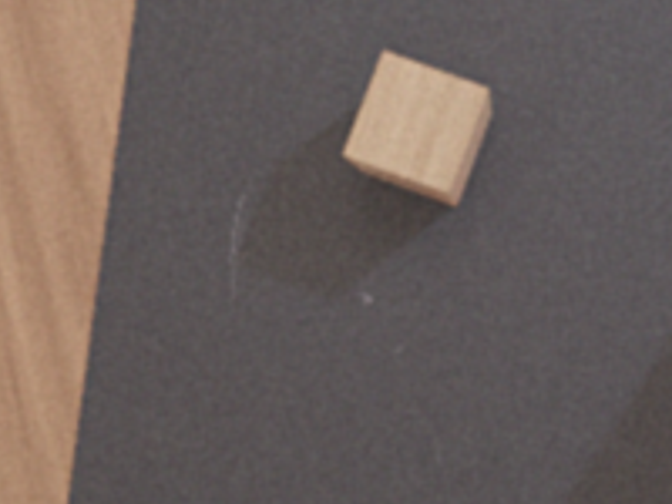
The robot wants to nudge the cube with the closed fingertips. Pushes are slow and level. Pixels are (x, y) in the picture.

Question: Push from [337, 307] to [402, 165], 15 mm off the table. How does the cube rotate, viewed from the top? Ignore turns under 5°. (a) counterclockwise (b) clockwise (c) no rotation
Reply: c
